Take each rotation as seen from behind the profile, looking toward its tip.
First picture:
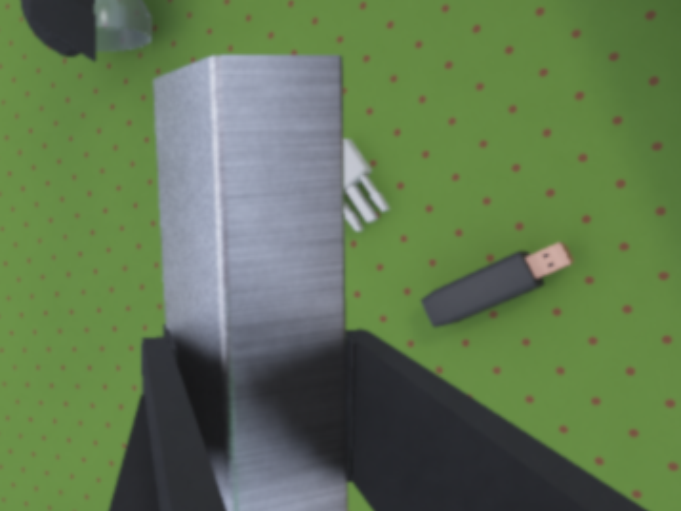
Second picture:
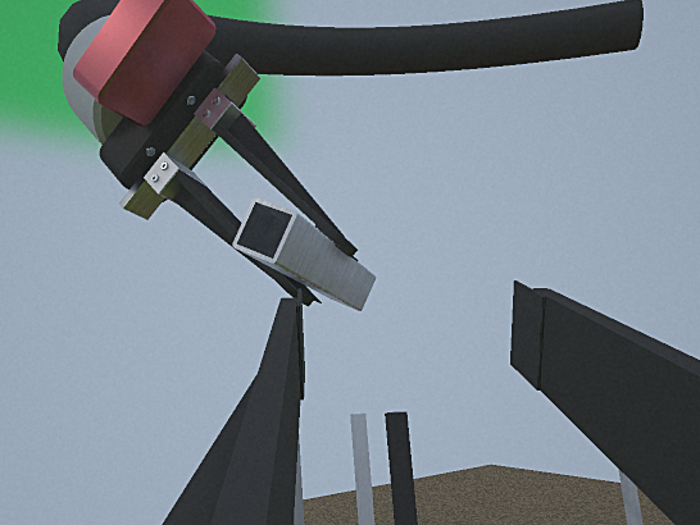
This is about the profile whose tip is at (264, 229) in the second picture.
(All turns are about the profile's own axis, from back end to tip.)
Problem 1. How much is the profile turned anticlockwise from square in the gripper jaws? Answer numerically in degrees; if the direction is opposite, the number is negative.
-19.8
